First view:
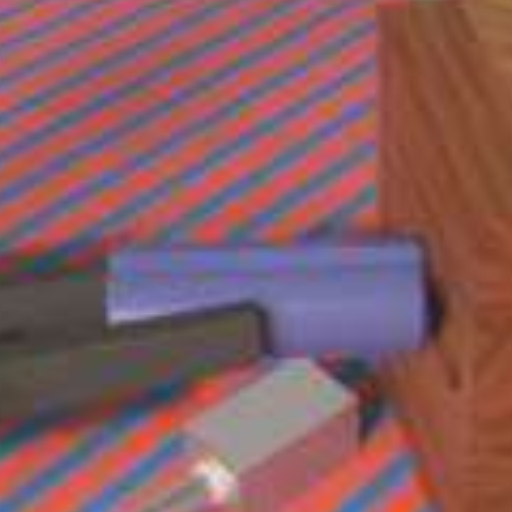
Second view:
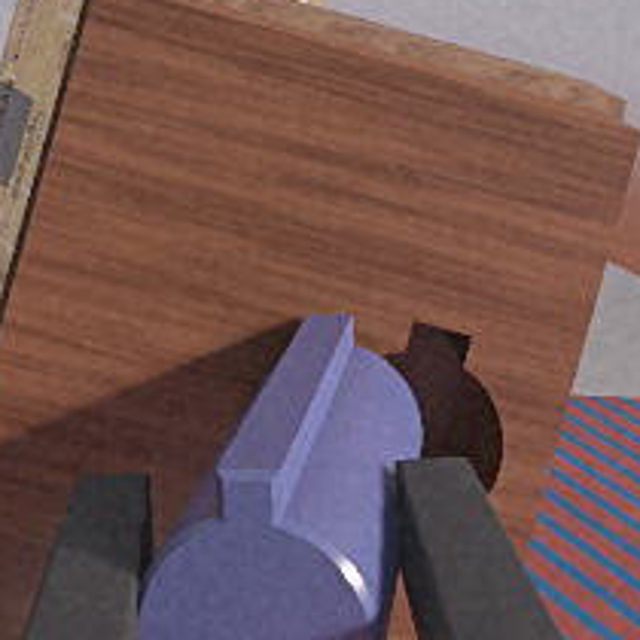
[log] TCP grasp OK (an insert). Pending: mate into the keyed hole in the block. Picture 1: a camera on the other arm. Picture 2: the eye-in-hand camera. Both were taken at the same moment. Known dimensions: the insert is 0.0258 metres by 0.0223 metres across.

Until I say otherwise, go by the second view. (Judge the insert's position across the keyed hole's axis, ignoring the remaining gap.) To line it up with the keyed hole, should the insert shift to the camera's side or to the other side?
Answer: the other side

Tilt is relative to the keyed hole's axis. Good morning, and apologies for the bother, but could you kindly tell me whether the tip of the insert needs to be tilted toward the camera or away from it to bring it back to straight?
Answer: Toward

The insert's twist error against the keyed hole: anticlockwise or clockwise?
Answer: The twist error is anticlockwise.

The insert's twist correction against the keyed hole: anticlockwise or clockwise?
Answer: The twist correction is clockwise.

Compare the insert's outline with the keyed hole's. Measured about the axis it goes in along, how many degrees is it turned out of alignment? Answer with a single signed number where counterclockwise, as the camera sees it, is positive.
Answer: +18 degrees

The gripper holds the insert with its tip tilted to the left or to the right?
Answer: The tip is tilted to the right.

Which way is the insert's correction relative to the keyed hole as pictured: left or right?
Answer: Right
